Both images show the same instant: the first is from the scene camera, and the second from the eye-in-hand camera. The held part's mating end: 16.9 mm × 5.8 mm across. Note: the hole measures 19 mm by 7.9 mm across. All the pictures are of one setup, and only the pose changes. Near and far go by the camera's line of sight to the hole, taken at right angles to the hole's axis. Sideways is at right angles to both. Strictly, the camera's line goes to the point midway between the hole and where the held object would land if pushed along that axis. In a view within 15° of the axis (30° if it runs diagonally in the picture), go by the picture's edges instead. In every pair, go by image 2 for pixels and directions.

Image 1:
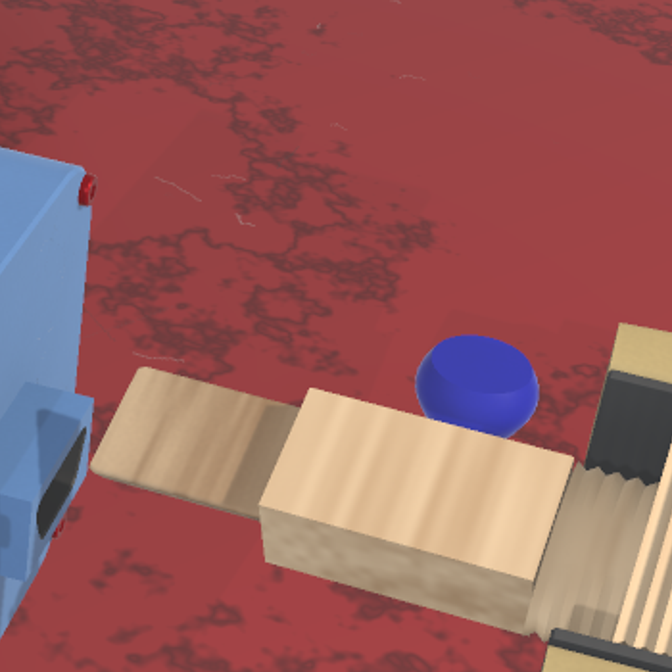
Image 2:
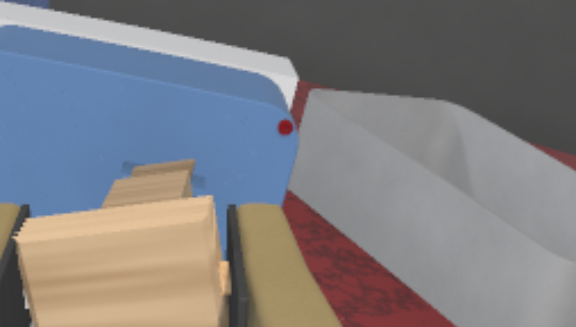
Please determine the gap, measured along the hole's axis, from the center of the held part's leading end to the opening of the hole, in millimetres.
6.7

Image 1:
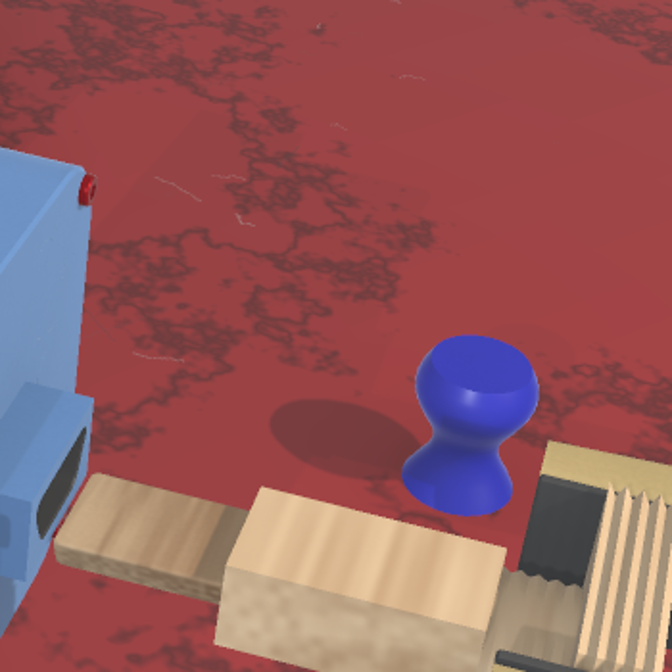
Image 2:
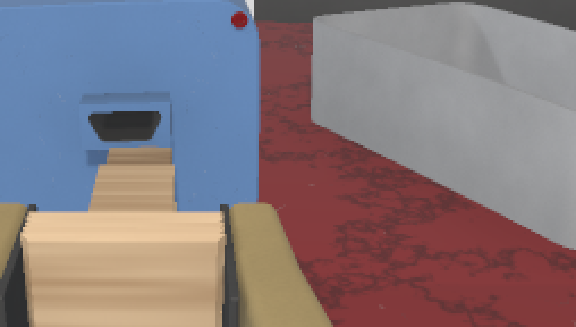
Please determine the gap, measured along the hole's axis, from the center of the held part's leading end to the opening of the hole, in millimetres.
0.9

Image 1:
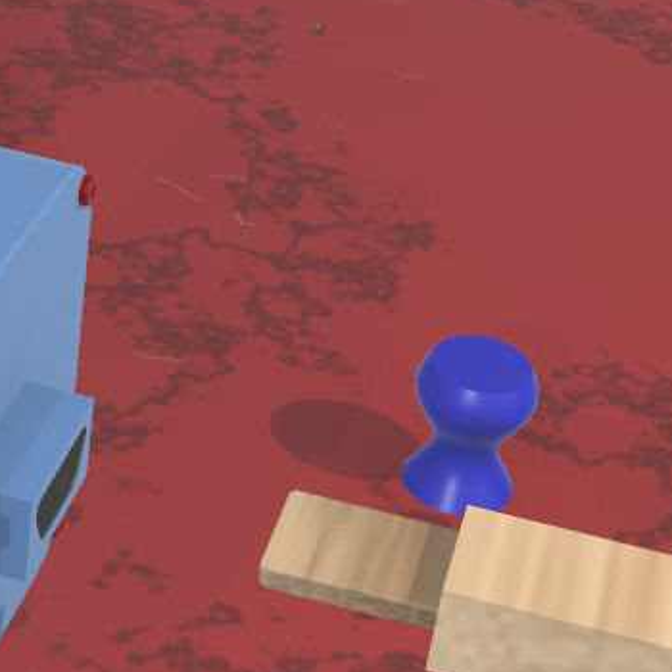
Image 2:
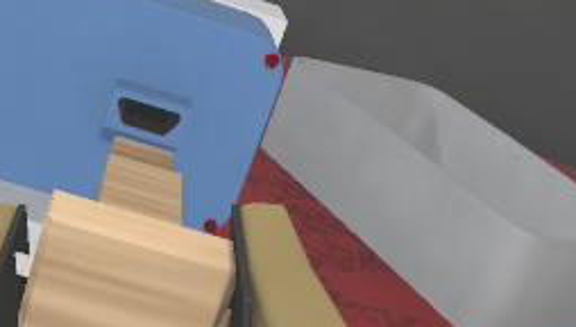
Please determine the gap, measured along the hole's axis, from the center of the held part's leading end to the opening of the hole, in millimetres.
29.0

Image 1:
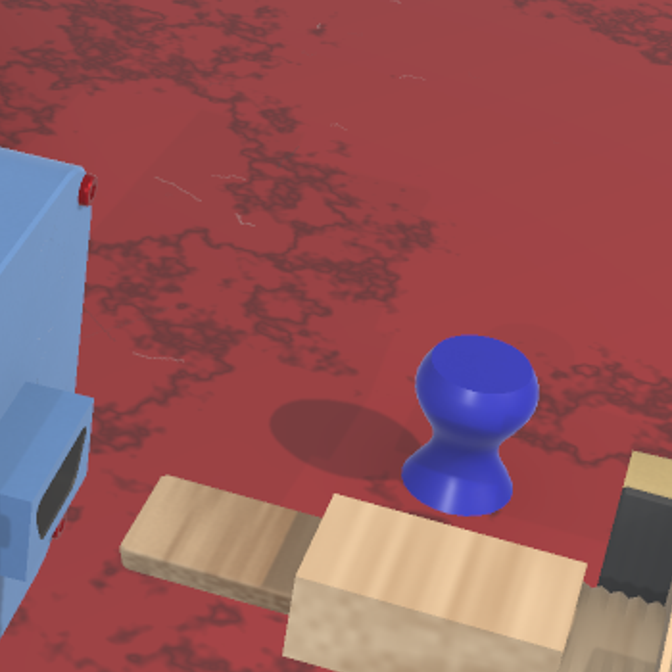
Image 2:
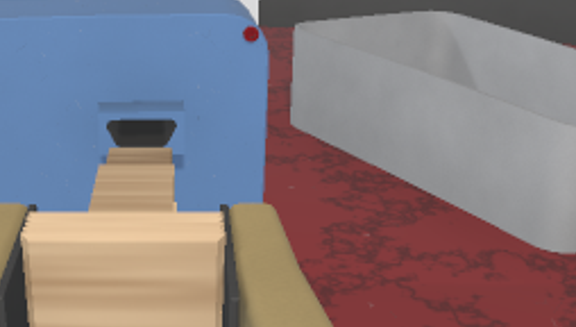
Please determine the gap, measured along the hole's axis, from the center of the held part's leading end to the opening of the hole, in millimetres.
11.2

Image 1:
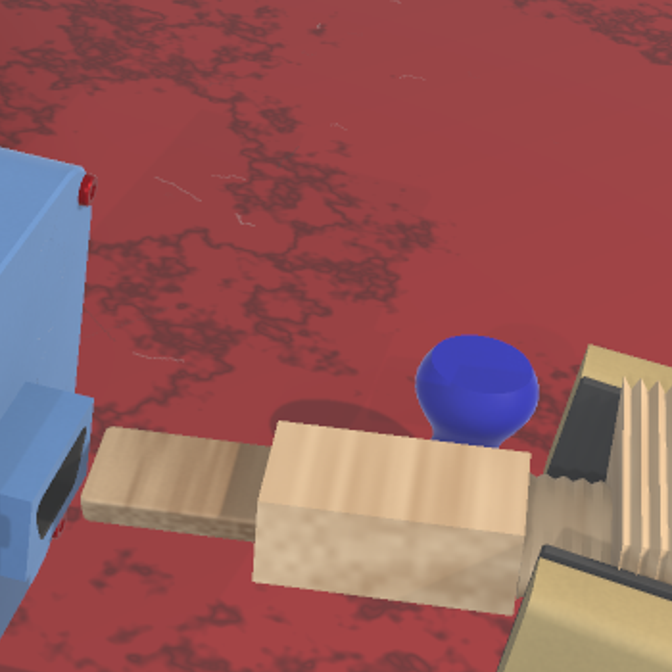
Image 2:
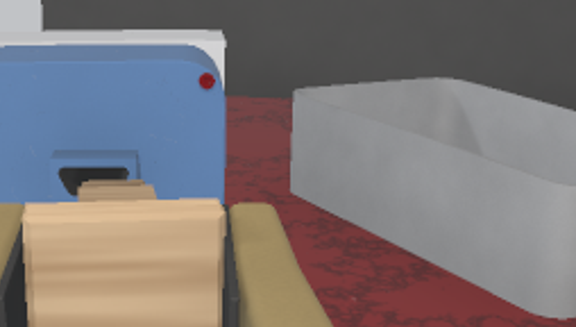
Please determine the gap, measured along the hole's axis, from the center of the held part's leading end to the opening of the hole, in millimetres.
2.8

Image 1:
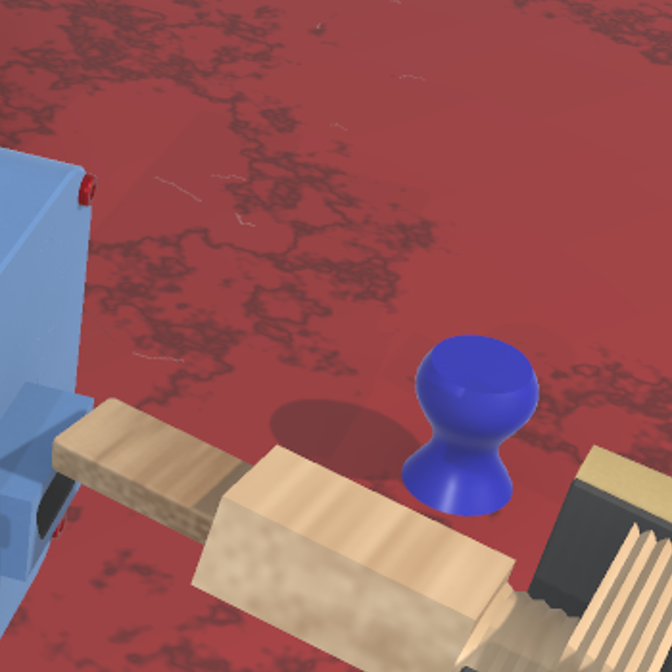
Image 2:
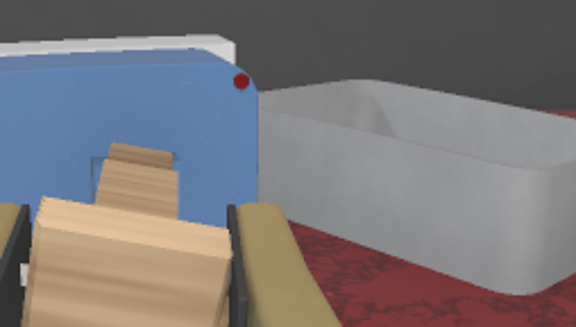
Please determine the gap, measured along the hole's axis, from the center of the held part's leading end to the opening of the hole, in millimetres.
1.4
